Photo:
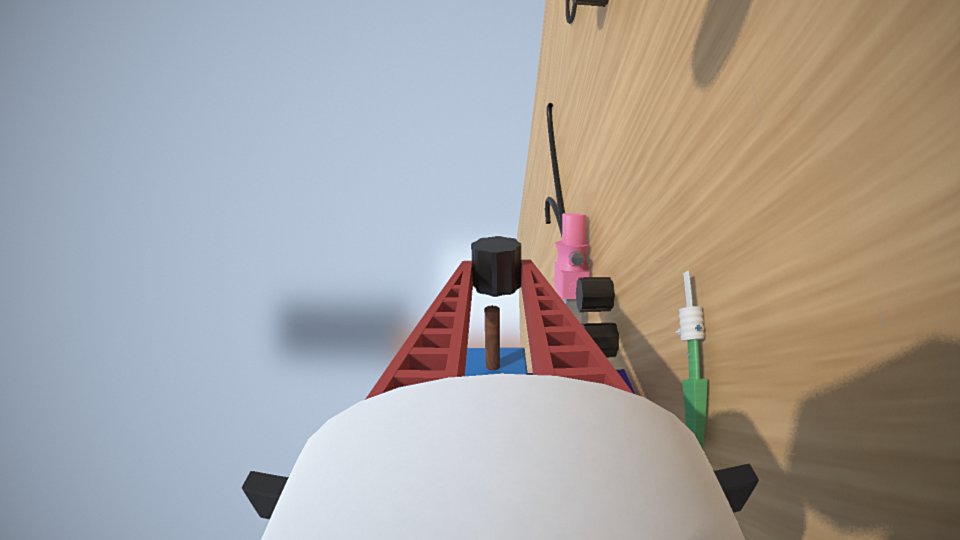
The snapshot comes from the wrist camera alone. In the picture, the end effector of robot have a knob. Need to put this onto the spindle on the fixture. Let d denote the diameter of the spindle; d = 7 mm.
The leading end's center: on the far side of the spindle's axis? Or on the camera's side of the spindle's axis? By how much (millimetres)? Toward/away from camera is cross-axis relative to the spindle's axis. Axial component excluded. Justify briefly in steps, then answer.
Leading end at (497, 286), spindle at (492, 308)
Gap along the axis ≈ 9.1 mm
Pushed straight on, it lands at (497, 304)
Its miss has a component of 4.0 px away from the camera
Scale that way ≈ 1.03 px/mm
Offset = 4.0 / 1.03 = 3.9 mm
=> far side, 3.9 mm
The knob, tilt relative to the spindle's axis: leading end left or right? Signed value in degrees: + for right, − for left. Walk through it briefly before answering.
Leading end at (497, 286)
10 mm back along its center line: (496, 265)
If it were straight, that would be at (496, 265)
The difference has a component of 0.1 px left
At about 2.31 px/mm, that's 0.1 / 2.31 = 0.0 mm
Its tail end leans asin(0.0 / 10) = 0° that way
=> 0
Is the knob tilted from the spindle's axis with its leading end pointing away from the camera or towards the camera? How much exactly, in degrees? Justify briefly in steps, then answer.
If it were straight, the knob would be seen about 65° from end-on
It's seen about 65° from end-on
Its tail end leans 65 - 65 = 0°
=> 0°
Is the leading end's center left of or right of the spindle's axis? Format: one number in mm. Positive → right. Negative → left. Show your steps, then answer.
Leading end at (497, 286), spindle at (492, 308)
Gap along the axis ≈ 9.1 mm
Pushed straight on, it lands at (497, 304)
Its miss has a component of 5.3 px right
Scale that way ≈ 2.24 px/mm
Offset = 5.3 / 2.24 = 2.4 mm
=> 2.4
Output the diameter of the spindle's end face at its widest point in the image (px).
16 px
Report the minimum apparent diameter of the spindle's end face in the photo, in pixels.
7 px
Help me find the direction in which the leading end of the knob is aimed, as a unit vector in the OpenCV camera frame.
[0.03, 0.92, 0.39]
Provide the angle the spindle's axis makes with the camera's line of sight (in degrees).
62°
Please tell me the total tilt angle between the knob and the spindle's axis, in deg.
0°
